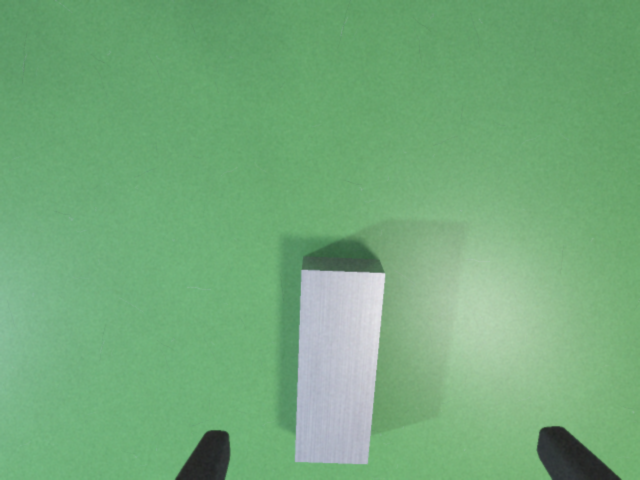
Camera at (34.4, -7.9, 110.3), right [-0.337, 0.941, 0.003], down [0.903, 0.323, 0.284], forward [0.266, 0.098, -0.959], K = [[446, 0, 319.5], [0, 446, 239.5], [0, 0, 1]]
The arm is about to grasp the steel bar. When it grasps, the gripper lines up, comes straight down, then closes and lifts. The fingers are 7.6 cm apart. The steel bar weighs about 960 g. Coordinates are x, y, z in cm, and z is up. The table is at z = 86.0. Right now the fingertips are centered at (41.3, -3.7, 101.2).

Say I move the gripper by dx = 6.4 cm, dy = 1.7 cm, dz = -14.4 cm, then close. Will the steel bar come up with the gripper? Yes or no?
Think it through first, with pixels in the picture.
Open fingertips: (272, 360) and (399, 359)
Their height above the table: 0.8 cm
Way in: clear.
The fingers overlap it by 1.5 cm from their tips.
Width at the pads: 4.4 cm
Once gripped, the pads press on it head-on.
Weight: about 960 g
Center of mass: (336, 363), 0.1 cm horizontally from the middle of where it's gripped
The pads can hold that.
Answer: Yes
